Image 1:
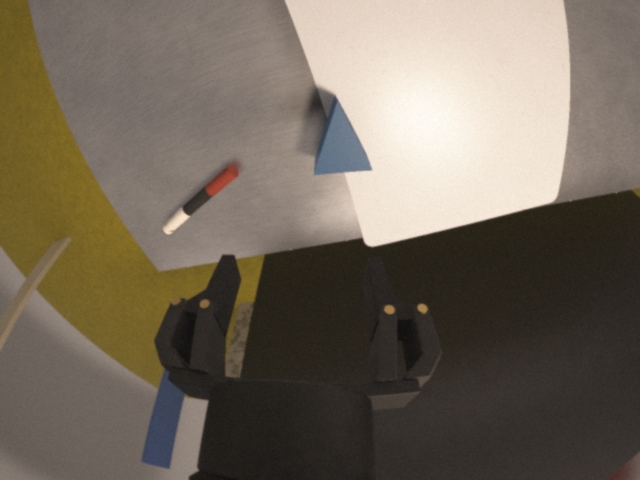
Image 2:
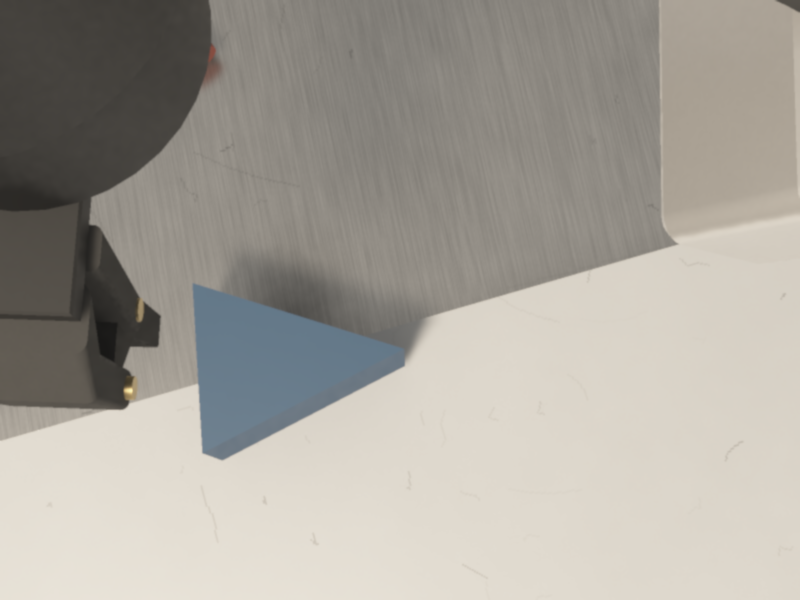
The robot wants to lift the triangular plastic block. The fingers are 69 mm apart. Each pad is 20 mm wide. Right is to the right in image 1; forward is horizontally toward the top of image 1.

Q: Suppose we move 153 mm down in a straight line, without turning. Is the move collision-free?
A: No
